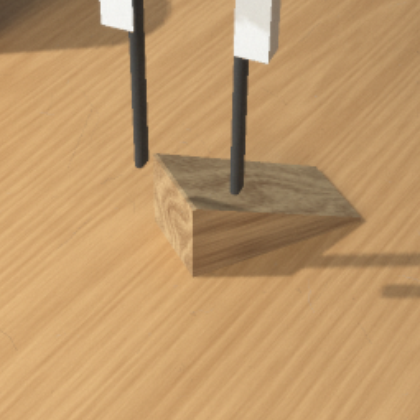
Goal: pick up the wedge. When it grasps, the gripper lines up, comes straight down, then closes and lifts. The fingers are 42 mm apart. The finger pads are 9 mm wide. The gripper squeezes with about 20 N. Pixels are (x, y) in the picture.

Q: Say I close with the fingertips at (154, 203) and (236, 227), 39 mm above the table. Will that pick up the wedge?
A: No.
